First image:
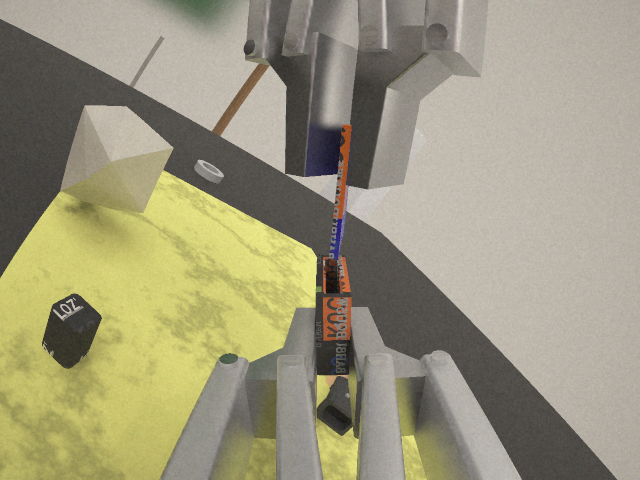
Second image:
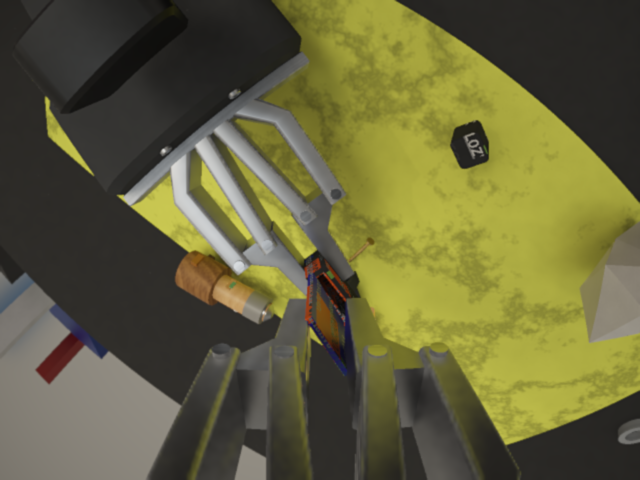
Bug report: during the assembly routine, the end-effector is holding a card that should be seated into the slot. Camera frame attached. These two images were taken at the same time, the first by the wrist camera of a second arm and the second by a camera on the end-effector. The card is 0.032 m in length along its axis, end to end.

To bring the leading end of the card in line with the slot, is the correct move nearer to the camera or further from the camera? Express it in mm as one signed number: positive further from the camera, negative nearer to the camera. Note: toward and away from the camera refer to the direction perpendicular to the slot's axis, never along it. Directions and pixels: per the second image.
7.0
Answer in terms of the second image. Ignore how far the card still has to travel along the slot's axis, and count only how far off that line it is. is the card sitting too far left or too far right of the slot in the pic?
too far left
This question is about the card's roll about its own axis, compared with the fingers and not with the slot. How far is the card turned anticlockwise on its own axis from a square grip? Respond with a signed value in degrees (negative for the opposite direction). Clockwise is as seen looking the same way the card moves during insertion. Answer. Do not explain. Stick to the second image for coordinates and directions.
29
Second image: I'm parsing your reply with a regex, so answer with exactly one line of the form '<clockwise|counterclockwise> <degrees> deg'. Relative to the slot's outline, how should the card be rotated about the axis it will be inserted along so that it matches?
counterclockwise 7 deg
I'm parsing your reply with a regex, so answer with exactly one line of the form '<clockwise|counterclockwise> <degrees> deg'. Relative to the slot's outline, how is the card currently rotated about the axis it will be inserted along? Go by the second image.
clockwise 7 deg
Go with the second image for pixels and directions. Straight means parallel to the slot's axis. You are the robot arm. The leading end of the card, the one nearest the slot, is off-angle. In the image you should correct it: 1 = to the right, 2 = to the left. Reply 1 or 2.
2
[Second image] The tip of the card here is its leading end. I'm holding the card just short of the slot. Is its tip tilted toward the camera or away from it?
Toward the camera.
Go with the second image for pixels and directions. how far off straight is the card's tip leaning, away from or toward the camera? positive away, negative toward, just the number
-3°
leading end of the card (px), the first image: [337, 244]
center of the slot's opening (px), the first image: [332, 273]
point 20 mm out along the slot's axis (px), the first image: [332, 209]
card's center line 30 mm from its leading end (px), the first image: [348, 133]
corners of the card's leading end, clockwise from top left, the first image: [336, 232], [343, 233], [337, 260], [329, 259]
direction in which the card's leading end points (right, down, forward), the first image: [-0.09, 0.95, 0.30]
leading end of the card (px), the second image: [326, 299]
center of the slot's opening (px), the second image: [338, 300]
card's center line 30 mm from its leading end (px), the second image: [328, 344]
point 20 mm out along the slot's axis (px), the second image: [344, 321]
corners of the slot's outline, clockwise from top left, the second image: [315, 279], [323, 273], [359, 319], [351, 324]
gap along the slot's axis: 12.1 mm
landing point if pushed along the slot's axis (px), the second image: [324, 287]
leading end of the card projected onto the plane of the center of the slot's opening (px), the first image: [336, 284]
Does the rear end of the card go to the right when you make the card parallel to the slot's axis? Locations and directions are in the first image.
no
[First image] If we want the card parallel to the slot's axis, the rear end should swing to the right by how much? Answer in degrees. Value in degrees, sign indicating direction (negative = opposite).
-6
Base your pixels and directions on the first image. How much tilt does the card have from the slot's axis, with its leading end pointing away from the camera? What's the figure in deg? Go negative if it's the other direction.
-1
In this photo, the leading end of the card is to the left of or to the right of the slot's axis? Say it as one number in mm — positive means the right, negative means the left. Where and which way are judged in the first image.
1.5
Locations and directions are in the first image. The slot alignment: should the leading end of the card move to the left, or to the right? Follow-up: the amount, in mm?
left, 1.5 mm
